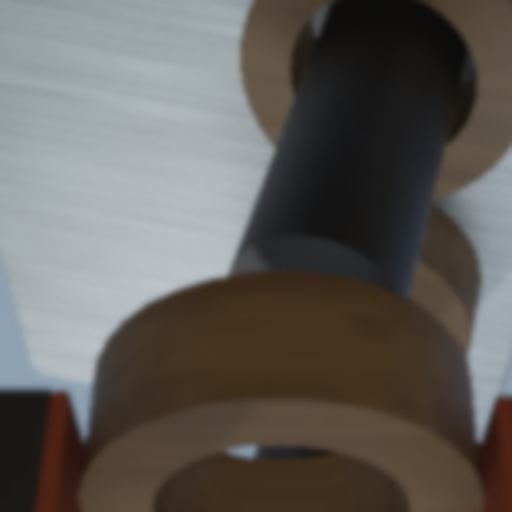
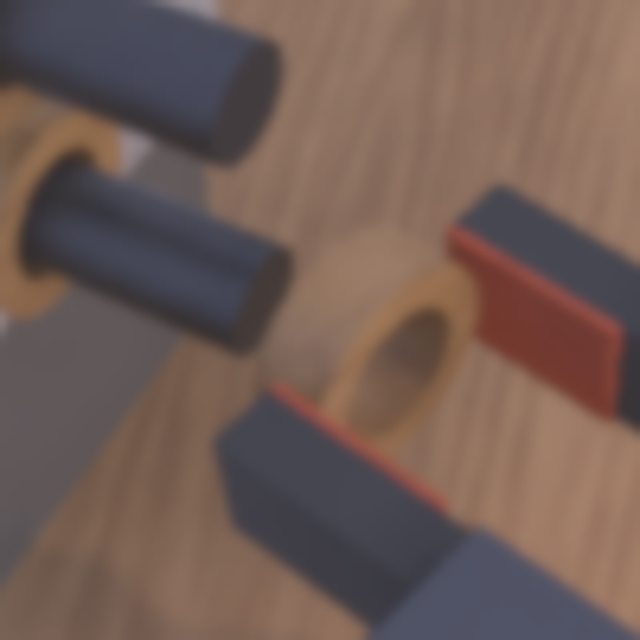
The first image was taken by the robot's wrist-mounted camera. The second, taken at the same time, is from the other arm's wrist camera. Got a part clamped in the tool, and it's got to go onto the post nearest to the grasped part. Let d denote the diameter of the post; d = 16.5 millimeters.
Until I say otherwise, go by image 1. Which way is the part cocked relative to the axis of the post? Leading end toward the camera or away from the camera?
Toward
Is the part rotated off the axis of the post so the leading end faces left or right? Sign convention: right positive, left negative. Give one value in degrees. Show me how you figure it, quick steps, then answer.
Leading end at x=282, y=396
10 mm back along its center line: x=281, y=499
If it were straight, that would be at x=252, y=491
The difference has a component of 29.8 px right
At about 12.5 px/mm, that's 29.8 / 12.5 = 2.4 mm
Its back end leans asin(2.4 / 10) = 14° that way, so its leading end points left
Final answer: -14
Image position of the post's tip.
x=312, y=308
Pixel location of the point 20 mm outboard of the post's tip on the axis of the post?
x=257, y=486
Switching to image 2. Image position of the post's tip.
x=264, y=302
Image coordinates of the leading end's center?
x=334, y=331
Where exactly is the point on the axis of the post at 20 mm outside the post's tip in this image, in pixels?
x=396, y=359
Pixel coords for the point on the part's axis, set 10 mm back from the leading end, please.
x=391, y=369
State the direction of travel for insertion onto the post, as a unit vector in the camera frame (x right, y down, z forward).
[-0.88, -0.40, 0.25]
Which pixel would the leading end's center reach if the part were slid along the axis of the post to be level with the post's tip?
x=265, y=301
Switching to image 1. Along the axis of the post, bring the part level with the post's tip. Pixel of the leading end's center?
x=310, y=306
